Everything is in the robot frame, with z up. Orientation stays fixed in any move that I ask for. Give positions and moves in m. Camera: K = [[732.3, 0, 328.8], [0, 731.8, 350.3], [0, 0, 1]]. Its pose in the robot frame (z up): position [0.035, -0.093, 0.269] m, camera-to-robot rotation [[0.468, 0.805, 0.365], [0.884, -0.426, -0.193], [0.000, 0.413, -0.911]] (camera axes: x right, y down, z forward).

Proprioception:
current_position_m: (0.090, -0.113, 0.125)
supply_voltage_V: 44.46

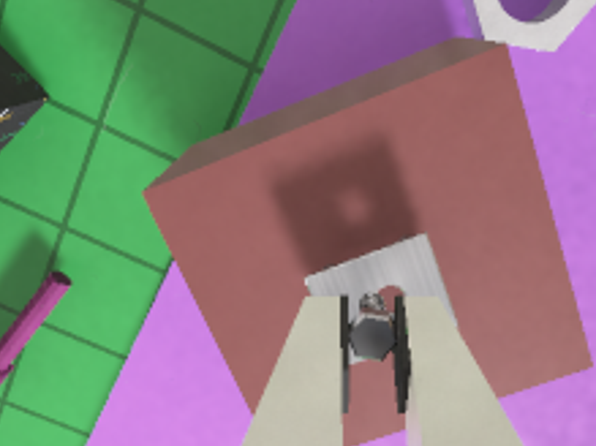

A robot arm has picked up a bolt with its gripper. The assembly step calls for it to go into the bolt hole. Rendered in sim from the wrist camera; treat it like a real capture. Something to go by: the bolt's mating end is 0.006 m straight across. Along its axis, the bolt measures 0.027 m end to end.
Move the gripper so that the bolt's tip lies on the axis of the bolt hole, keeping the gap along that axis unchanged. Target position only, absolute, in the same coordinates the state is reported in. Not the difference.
(0.097, -0.110, 0.125)

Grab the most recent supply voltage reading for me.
44.46 V

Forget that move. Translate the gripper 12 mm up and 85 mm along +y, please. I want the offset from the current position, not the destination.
(0.000, 0.085, 0.012)
